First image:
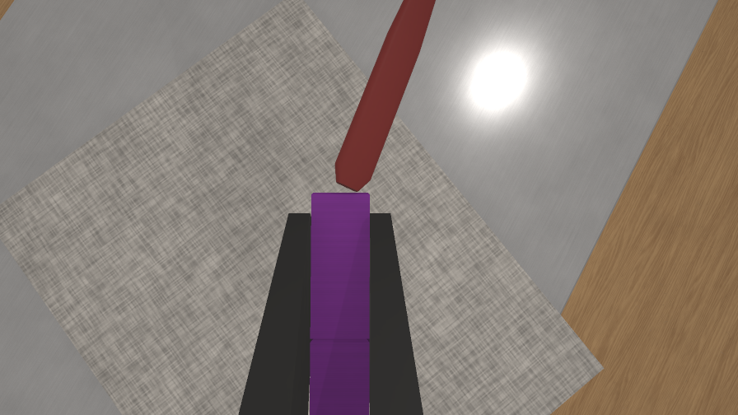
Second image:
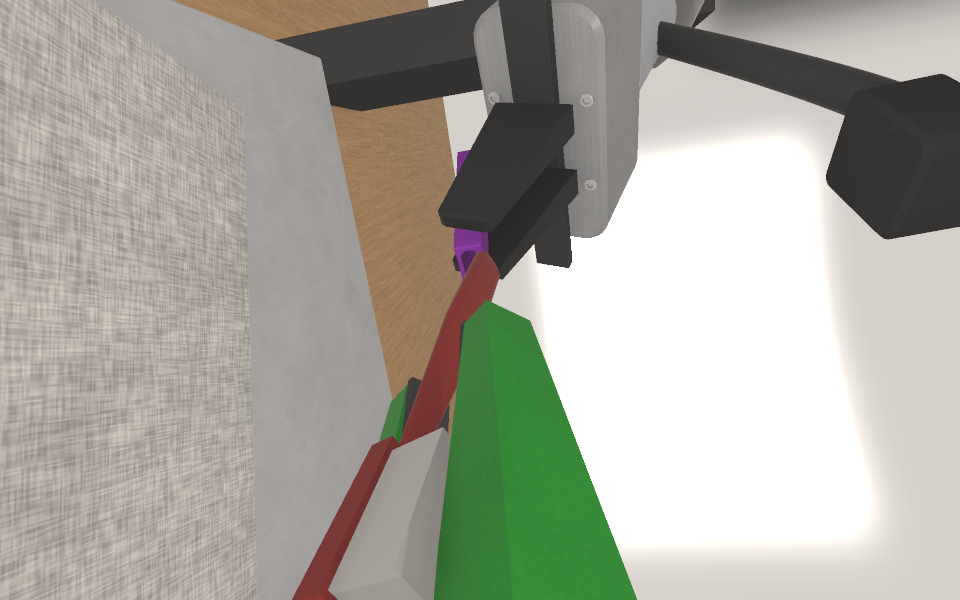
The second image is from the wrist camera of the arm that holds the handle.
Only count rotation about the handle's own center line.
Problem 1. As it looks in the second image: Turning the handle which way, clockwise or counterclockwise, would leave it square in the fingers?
Counterclockwise
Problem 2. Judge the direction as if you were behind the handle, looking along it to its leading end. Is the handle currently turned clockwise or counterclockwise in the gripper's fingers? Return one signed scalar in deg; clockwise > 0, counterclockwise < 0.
19
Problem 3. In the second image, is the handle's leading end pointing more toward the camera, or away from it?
Away
